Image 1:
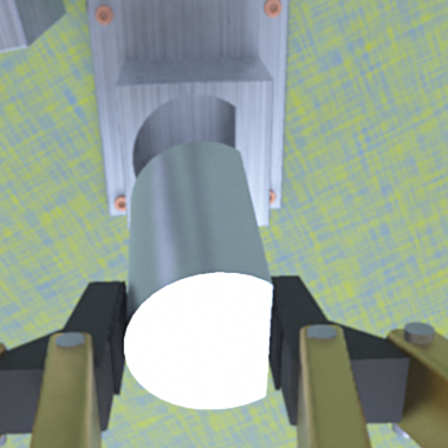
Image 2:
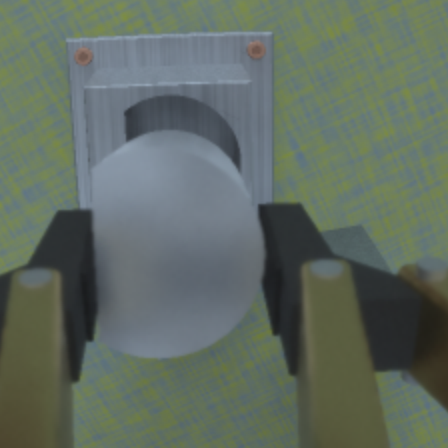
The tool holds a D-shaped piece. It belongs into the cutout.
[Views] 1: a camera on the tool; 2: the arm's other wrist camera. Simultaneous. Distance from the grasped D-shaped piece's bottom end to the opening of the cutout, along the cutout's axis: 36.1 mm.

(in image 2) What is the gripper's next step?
Swing the D-shaped piece's back end 9° down in the image, pivoting on its leading end. Then slide it straight in.
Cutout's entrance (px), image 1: [196, 160]
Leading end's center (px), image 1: [199, 205]
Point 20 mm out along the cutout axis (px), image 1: [198, 183]
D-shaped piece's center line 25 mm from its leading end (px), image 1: [206, 265]
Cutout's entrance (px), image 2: [170, 164]
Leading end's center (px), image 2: [169, 206]
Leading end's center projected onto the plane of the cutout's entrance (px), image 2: [171, 165]
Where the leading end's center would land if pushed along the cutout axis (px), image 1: [195, 159]
